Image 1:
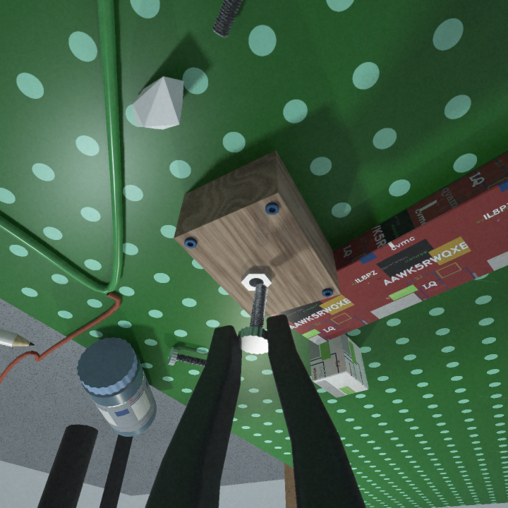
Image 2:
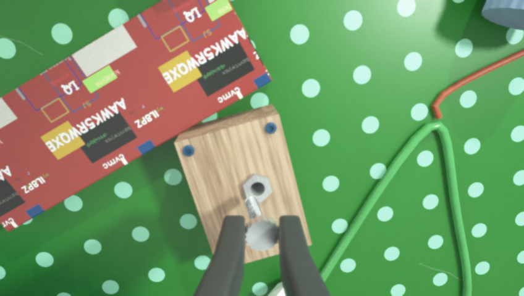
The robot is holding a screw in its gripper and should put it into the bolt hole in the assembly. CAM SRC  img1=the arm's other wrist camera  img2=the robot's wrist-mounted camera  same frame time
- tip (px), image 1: (261, 287)
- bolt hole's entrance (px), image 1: (256, 282)
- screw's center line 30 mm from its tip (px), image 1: (254, 343)
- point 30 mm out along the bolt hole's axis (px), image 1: (255, 336)
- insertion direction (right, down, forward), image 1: [0.01, -0.72, 0.69]
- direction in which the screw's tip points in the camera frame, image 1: [0.12, -0.70, 0.70]
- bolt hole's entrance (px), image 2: (257, 188)
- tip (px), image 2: (251, 201)
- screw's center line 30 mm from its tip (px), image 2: (262, 234)
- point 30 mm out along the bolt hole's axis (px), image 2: (262, 216)
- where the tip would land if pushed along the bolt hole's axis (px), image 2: (250, 196)
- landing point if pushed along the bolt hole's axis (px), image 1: (261, 276)
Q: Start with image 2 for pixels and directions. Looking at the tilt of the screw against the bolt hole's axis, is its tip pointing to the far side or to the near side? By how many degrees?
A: near side, 3 degrees
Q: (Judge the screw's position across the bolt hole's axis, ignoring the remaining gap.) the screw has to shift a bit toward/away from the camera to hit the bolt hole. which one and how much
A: toward, 3 mm
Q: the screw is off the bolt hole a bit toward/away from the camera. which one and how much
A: away, 3 mm
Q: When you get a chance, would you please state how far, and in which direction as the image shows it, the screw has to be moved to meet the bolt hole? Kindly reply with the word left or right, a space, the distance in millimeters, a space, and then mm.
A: right 4 mm
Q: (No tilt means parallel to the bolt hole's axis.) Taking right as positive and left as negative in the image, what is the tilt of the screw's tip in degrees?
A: -5°
